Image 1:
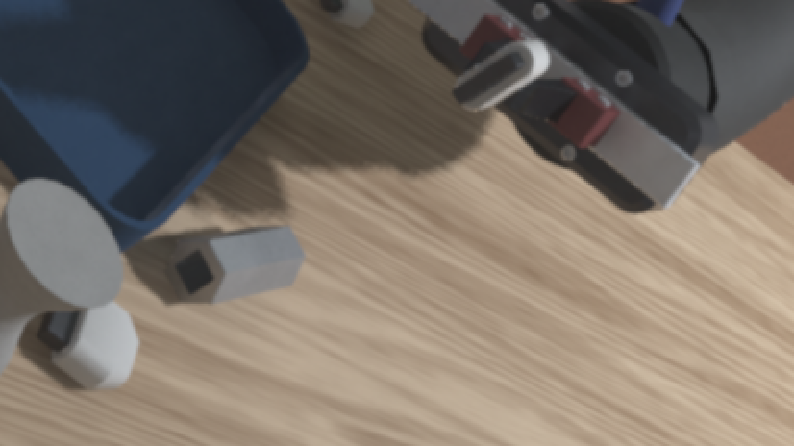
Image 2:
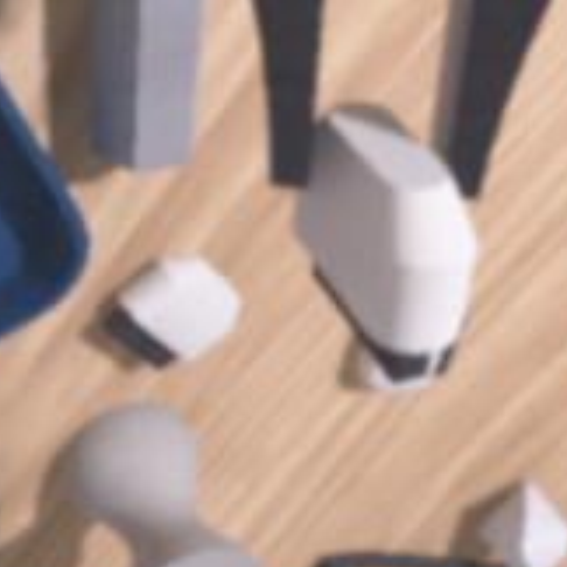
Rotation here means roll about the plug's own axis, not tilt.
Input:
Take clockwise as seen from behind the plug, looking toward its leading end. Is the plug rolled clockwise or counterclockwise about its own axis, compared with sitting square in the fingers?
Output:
Counterclockwise

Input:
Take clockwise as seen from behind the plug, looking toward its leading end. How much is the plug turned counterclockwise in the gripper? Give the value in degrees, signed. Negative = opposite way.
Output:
21.8

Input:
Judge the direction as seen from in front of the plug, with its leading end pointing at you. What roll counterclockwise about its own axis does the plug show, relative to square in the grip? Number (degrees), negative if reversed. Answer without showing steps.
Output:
-21.8

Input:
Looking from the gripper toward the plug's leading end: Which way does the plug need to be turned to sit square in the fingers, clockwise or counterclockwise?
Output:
Clockwise

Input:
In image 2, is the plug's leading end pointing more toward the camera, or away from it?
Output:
Away
